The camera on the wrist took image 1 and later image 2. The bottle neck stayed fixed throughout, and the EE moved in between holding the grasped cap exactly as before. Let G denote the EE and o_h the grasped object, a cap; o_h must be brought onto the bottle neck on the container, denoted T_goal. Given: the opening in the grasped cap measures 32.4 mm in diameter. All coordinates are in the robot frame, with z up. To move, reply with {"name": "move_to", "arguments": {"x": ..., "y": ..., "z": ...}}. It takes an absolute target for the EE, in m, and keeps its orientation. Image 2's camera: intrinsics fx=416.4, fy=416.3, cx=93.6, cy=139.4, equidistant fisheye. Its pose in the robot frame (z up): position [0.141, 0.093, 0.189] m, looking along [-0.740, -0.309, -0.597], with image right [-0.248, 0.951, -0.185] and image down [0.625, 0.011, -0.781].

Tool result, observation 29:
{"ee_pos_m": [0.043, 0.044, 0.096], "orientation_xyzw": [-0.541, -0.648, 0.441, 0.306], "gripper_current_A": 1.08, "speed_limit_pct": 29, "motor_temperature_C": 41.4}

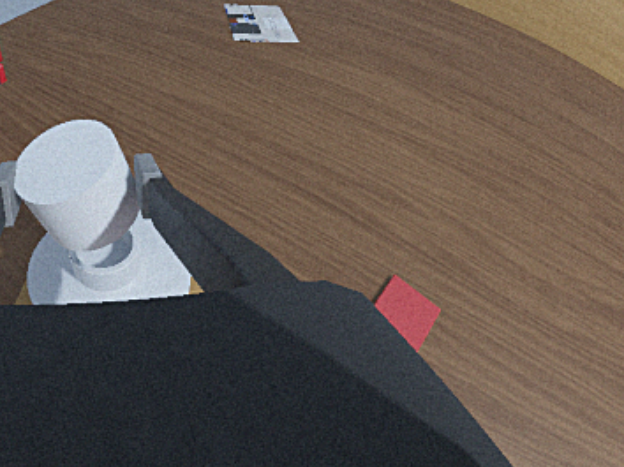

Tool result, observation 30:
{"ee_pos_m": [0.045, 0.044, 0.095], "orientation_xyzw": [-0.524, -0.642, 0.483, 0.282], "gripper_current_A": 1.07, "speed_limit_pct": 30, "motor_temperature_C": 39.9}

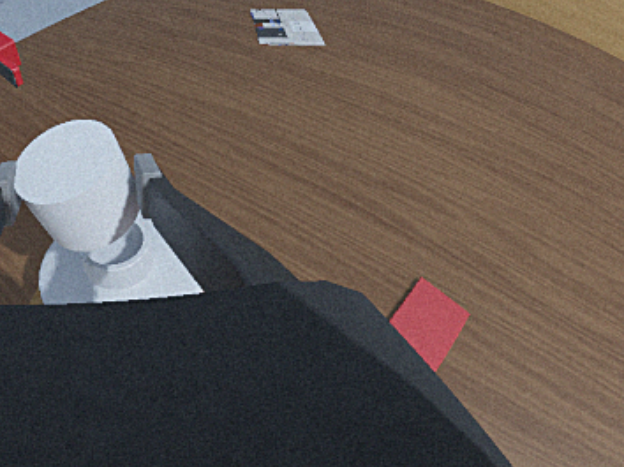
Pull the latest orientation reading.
[-0.524, -0.642, 0.483, 0.282]
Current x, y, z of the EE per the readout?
[0.045, 0.044, 0.095]
